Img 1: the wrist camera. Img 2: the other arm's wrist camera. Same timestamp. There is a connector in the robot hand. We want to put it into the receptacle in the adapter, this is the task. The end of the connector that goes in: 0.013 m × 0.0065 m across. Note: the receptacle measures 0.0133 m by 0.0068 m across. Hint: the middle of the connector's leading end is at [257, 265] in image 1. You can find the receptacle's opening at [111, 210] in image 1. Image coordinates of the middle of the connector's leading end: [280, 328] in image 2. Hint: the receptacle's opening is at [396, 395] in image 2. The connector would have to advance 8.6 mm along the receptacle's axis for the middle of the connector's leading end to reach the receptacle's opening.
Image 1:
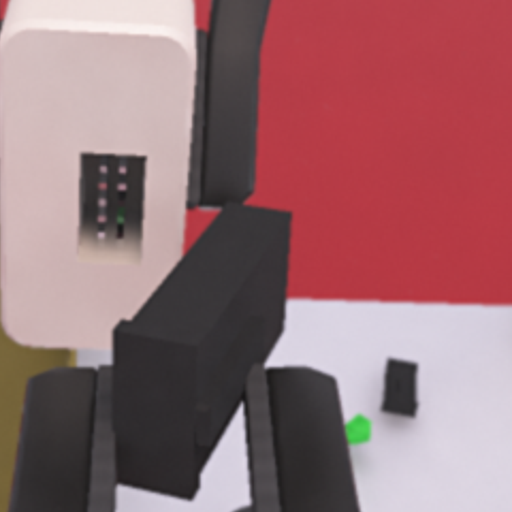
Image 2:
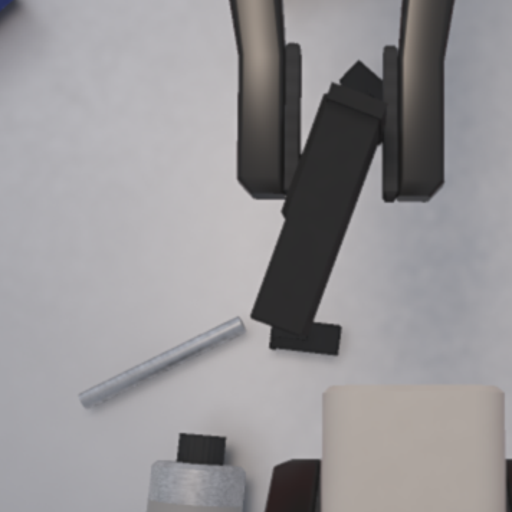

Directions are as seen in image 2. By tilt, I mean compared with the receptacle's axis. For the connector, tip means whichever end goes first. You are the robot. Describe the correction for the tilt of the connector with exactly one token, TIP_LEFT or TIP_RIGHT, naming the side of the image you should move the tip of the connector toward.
TIP_RIGHT
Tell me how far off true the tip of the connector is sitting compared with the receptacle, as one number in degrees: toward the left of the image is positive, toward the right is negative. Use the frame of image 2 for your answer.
20°
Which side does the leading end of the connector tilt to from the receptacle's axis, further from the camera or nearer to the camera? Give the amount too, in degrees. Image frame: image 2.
8° further
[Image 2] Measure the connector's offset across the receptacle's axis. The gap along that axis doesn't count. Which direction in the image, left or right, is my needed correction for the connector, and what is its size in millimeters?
Right, 15 mm
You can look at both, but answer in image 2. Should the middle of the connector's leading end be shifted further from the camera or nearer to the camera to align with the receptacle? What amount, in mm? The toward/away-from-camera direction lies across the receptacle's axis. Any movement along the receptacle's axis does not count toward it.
2 mm nearer
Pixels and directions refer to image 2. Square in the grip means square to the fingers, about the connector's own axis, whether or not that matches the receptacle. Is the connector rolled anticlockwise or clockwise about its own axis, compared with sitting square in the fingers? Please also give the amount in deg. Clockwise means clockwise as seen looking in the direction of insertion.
1° clockwise
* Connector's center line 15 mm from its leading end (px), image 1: [210, 334]
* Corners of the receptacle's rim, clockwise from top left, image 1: [80, 152], [146, 155], [141, 265], [77, 262]
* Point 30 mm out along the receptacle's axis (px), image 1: [98, 390]
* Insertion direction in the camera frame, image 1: [0.00, -0.54, 0.84]
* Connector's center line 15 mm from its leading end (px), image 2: [320, 217]
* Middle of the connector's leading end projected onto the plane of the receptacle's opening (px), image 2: [279, 395]
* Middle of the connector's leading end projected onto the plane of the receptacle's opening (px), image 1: [252, 221]
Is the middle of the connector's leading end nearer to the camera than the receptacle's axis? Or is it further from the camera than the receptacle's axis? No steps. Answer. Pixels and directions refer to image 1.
Further
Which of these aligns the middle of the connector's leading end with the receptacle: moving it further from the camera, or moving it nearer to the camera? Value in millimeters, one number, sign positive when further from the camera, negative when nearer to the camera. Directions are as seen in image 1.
-2
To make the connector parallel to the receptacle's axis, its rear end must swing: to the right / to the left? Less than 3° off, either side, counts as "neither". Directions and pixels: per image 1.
Right
